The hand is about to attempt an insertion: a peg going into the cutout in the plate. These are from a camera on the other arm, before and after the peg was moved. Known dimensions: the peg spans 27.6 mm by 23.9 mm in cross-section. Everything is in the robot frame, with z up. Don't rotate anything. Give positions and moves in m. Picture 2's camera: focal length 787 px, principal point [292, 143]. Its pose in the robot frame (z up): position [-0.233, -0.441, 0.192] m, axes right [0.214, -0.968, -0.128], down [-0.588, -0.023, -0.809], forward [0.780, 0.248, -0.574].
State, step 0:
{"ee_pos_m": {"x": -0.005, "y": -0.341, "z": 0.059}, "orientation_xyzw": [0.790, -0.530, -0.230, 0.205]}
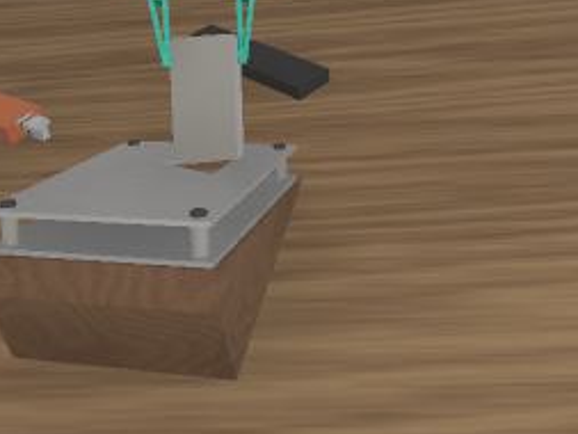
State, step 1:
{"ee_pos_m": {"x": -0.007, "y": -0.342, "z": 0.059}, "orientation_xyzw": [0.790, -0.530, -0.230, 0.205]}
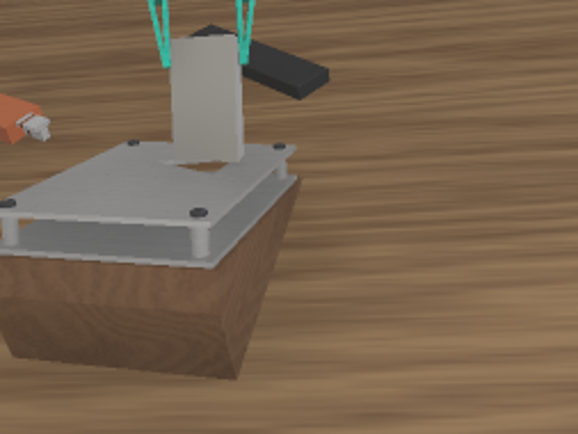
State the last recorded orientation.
[0.790, -0.530, -0.230, 0.205]
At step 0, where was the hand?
{"x": -0.005, "y": -0.341, "z": 0.059}
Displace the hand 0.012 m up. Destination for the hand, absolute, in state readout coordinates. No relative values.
{"x": -0.007, "y": -0.342, "z": 0.071}
